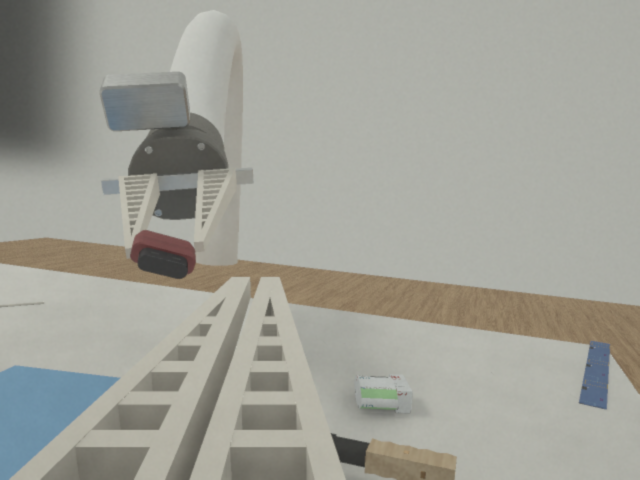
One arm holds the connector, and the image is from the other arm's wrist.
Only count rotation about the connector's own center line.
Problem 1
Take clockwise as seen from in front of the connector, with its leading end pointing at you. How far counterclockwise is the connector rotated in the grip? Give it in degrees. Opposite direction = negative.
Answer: -24
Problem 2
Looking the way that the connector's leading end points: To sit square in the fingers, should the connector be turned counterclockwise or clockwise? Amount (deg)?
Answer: Clockwise, 24°
